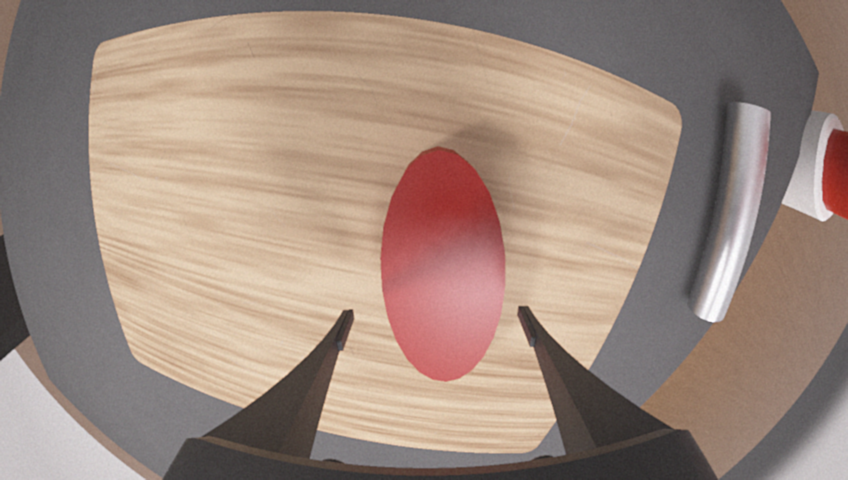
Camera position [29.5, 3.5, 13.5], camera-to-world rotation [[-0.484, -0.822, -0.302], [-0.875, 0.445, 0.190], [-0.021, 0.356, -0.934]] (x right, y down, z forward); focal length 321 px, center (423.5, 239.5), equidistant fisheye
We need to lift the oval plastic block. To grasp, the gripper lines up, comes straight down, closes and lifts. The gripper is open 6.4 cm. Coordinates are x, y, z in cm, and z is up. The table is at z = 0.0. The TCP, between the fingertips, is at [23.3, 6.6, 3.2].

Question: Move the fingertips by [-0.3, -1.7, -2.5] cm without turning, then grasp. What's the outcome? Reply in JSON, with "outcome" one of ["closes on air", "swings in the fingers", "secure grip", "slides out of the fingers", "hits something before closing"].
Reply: {"outcome": "hits something before closing"}

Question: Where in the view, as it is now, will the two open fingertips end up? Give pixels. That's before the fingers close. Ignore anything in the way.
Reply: [400, 272] and [539, 268]

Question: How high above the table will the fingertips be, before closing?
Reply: 0.6 cm

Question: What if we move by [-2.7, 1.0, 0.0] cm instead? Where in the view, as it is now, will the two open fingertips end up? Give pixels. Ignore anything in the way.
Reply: [370, 366] and [516, 362]

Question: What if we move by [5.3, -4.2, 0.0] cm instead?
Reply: [372, 134] and [566, 134]

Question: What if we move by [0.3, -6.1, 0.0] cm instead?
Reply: [495, 237] and [645, 233]

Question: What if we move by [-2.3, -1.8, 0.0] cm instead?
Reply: [421, 338] and [571, 329]

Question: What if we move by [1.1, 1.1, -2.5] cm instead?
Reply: [333, 274] and [473, 272]
